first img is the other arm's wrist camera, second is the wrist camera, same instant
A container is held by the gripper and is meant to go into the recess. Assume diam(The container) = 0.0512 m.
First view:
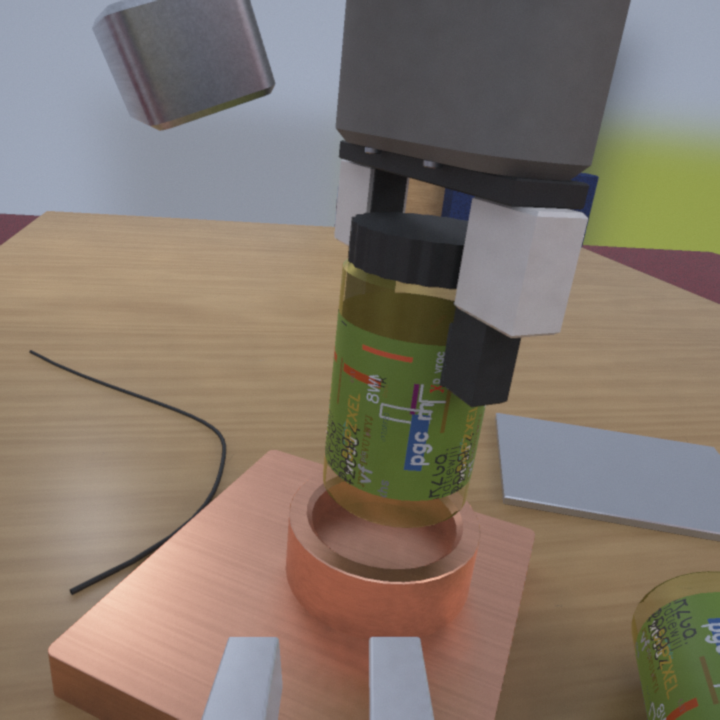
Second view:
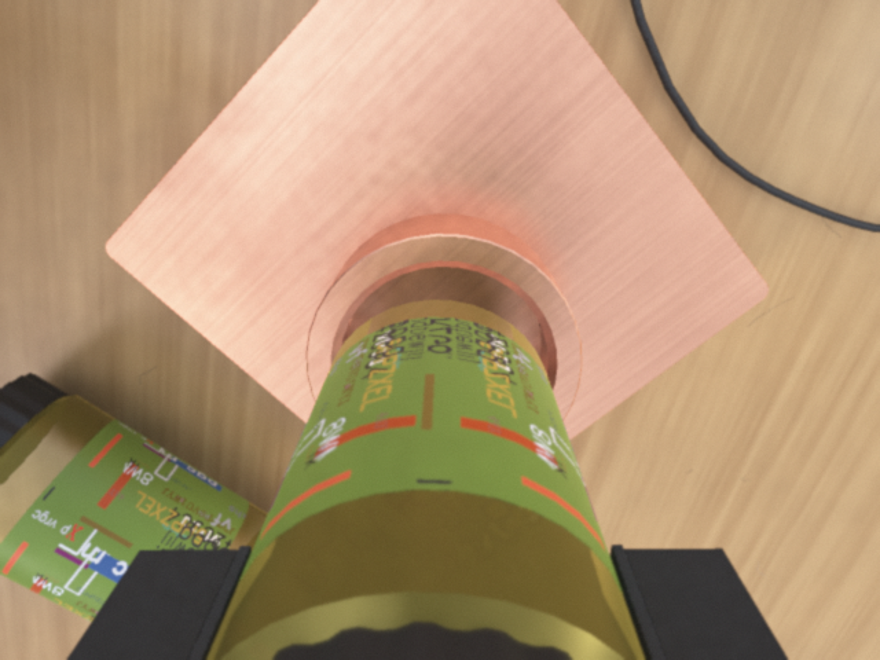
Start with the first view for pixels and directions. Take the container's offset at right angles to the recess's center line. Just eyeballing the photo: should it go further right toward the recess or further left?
It should go further left.
